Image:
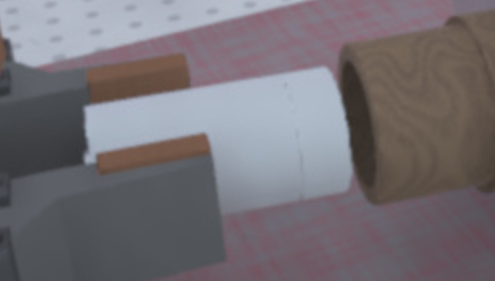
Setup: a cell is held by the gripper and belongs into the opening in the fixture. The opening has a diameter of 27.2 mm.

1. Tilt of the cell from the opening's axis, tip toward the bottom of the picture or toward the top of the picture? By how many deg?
0 degrees
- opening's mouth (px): (358, 124)
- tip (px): (336, 128)
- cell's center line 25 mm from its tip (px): (217, 149)
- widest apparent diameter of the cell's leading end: 126 px
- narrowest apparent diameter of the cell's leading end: 24 px
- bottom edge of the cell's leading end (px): (346, 191)
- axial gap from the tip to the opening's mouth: 4.8 mm
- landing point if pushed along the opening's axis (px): (358, 124)
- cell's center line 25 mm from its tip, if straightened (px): (217, 150)
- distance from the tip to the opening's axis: 0.3 mm
